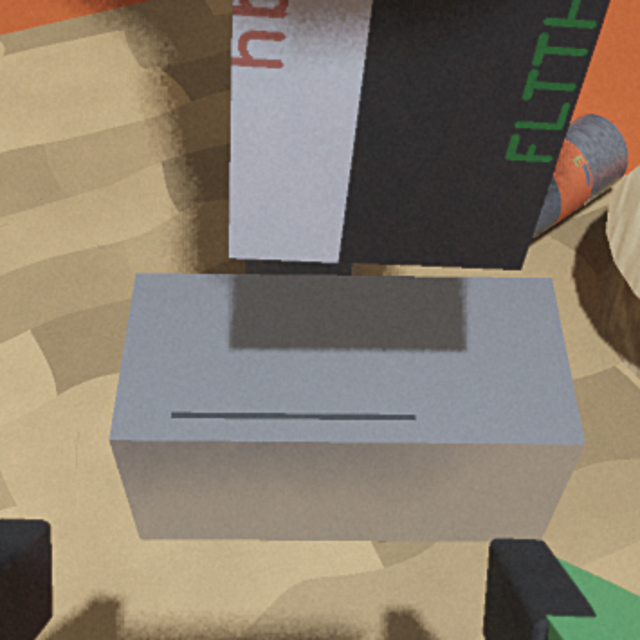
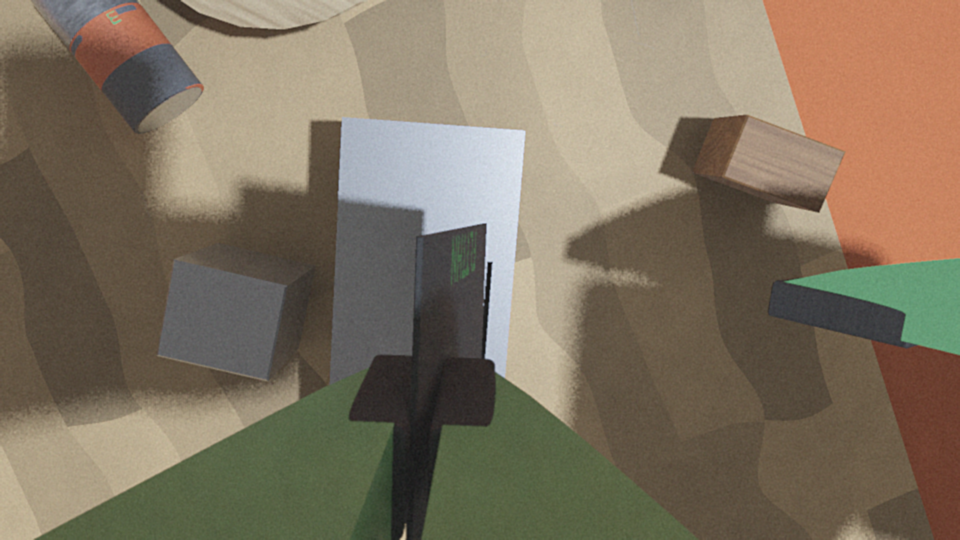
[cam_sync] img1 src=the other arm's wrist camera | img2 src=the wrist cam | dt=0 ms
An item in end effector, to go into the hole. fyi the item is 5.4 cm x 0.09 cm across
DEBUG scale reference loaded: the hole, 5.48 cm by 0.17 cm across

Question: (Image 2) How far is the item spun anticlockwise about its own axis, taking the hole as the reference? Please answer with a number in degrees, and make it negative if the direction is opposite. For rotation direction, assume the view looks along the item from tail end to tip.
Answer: 2
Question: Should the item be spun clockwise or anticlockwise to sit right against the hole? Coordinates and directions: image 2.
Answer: clockwise
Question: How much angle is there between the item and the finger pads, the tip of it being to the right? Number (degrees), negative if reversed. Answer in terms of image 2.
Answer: 5
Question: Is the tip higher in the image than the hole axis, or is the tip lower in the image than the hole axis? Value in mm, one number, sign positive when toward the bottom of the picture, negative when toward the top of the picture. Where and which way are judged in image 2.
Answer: -16
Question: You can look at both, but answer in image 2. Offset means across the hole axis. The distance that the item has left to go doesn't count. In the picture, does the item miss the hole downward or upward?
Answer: It misses upward in the picture.
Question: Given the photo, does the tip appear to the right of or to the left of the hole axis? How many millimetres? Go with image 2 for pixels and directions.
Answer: 0 mm
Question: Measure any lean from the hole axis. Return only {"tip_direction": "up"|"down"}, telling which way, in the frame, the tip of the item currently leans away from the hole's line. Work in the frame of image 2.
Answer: {"tip_direction": "down"}
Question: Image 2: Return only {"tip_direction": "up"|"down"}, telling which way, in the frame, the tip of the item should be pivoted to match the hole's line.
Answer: {"tip_direction": "up"}
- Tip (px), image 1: x=377, y=263
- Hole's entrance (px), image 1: x=293, y=416
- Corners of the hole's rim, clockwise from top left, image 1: x=174, y=412, x=412, y=414, x=412, y=420, x=173, y=418
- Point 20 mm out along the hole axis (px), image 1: x=292, y=359
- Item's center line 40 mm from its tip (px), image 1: x=413, y=53
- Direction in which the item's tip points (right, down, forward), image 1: [-0.09, 0.64, 0.76]
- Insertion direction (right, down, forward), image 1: [-0.02, 0.57, 0.82]
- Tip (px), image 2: x=480, y=340
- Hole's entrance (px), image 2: x=482, y=354
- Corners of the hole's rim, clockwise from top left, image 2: x=486, y=263, x=492, y=264, x=478, y=442, x=473, y=442
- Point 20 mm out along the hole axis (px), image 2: x=482, y=374
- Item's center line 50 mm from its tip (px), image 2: x=450, y=388
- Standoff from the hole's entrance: 46 mm
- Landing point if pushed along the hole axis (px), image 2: x=482, y=301
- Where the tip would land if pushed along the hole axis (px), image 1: x=363, y=411
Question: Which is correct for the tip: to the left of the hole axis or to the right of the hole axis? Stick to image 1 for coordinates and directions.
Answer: Right
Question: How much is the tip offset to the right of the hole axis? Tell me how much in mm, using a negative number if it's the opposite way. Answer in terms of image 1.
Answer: 16
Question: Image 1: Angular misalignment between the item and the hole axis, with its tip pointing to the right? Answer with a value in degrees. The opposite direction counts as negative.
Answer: -4
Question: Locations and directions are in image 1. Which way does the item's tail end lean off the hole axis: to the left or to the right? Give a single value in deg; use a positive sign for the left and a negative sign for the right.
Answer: -4
